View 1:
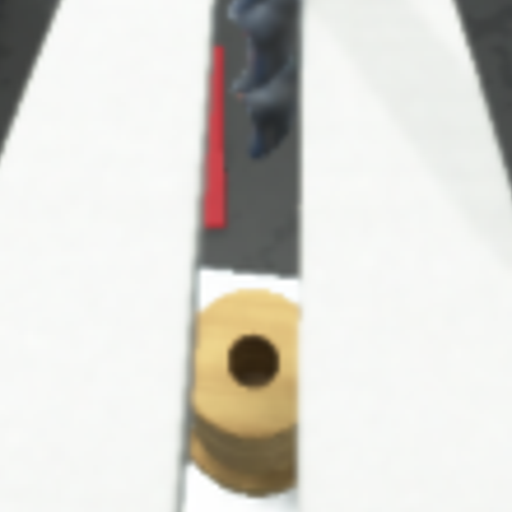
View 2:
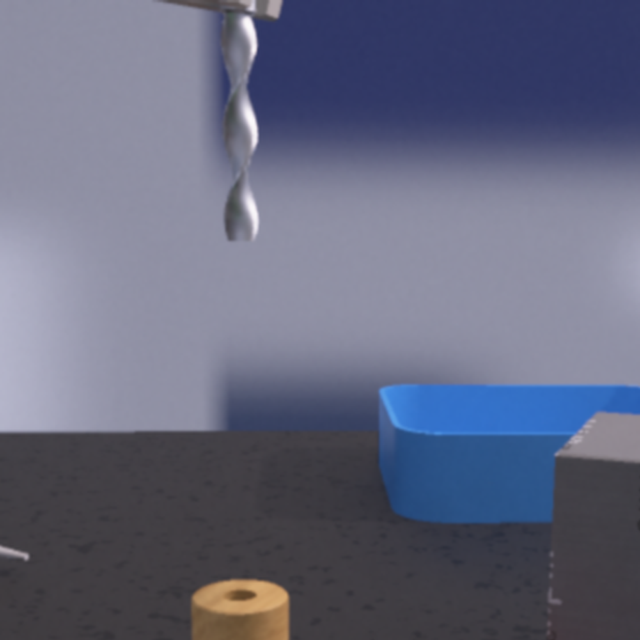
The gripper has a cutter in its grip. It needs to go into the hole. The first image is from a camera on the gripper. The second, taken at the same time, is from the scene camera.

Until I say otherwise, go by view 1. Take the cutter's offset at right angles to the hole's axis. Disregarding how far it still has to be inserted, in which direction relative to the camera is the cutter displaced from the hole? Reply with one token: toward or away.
away

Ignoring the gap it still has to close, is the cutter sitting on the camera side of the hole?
No

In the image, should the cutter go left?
Yes

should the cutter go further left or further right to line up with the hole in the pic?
further left
